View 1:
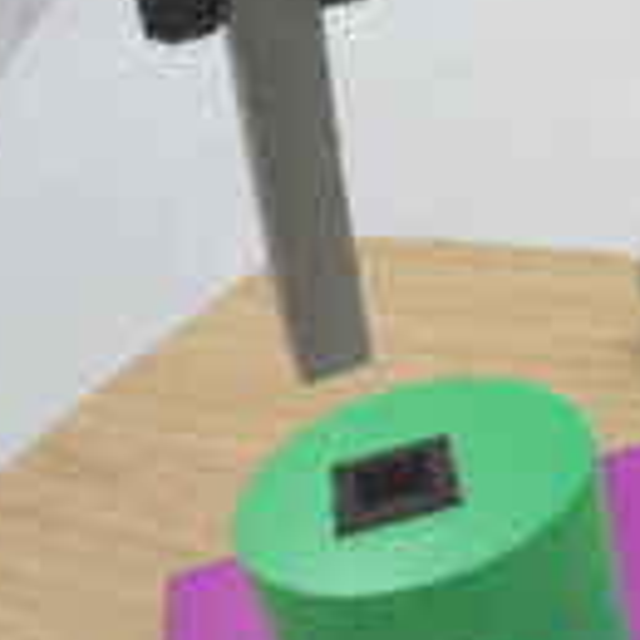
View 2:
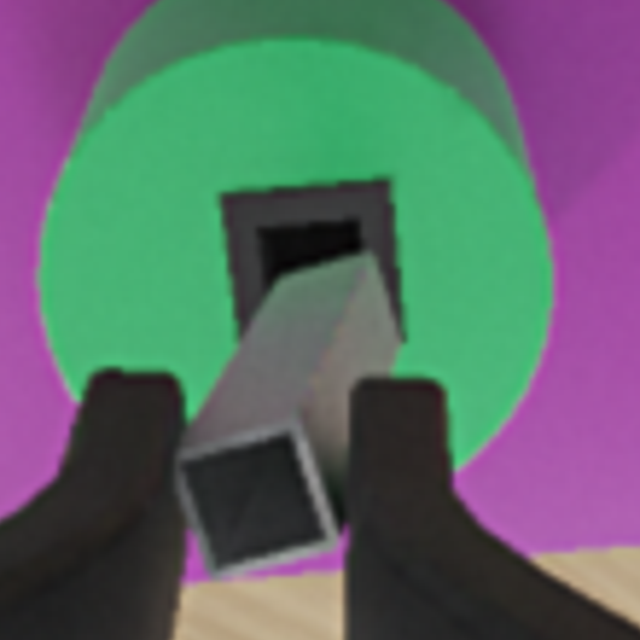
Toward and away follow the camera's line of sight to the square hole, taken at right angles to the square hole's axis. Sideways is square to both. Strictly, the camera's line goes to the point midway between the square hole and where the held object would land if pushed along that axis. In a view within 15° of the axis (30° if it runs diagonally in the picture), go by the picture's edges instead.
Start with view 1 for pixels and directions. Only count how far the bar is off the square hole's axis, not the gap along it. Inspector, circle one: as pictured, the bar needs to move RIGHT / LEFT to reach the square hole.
Right
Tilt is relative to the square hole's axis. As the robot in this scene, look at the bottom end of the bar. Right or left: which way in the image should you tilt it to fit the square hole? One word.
right
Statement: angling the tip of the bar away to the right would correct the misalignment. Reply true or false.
true
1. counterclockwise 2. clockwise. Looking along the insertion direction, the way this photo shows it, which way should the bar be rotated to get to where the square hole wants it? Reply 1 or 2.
2
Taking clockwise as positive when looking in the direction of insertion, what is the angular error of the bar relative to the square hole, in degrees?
-13°
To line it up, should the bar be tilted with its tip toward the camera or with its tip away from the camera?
Tilt it 9° with its tip toward the camera.
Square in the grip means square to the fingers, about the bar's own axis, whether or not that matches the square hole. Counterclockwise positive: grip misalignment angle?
+19°
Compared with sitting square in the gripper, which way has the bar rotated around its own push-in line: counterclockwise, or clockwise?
It has rotated counterclockwise, by 19 degrees.
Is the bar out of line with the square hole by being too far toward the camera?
Yes
